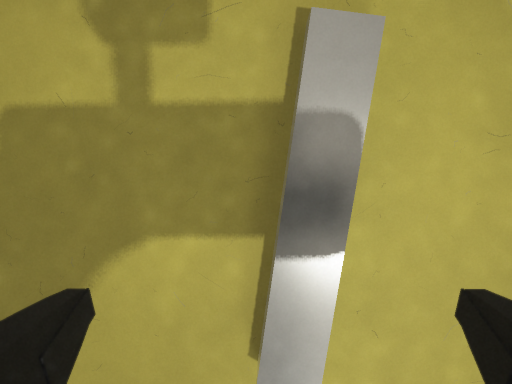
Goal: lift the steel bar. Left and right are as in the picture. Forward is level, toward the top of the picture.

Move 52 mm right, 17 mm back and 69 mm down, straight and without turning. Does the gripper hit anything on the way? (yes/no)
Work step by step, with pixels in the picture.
Path of the gripper's tip: (271, 301) to (390, 272)
Height above the table: 104 mm to 35 mm
Nothing is in the way.
Answer: no
